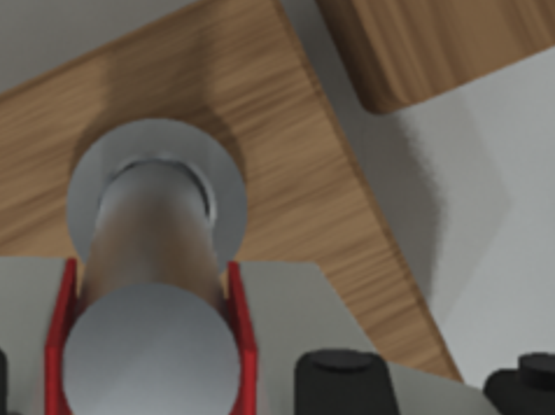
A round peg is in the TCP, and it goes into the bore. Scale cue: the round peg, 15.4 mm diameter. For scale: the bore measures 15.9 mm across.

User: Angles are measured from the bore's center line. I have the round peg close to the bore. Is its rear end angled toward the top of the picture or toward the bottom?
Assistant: Bottom
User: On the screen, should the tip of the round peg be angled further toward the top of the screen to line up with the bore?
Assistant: No
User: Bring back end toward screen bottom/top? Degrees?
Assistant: Toward screen top, 7.7°
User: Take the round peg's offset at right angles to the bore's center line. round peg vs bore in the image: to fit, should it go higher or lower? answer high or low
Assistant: high
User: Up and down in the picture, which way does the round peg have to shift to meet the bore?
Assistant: Up
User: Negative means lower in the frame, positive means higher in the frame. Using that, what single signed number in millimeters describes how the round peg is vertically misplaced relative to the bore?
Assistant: -0.8 mm
